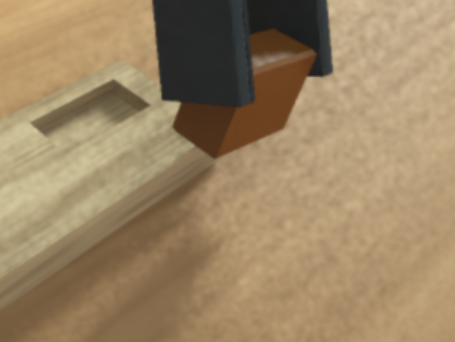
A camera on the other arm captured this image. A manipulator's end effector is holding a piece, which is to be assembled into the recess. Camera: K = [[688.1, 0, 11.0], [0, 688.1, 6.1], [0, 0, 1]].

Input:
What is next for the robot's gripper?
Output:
Swing the piece's top 7.0° to the left and 10.5° nearer to the camera, pivoting on its lower end. Move the piece 29.2 mm to the left and 2.1 mm further from the camera. Then guide it straight in.
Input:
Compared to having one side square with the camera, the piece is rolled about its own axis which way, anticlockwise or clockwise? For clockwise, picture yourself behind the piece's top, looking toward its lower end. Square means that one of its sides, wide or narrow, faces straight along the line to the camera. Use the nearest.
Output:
clockwise
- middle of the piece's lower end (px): [228, 131]
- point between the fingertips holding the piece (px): [250, 86]
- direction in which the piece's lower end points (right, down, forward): [-0.21, 0.89, 0.40]
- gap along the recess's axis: 5.5 mm
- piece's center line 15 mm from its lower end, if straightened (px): [243, 75]
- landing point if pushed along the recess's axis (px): [222, 150]
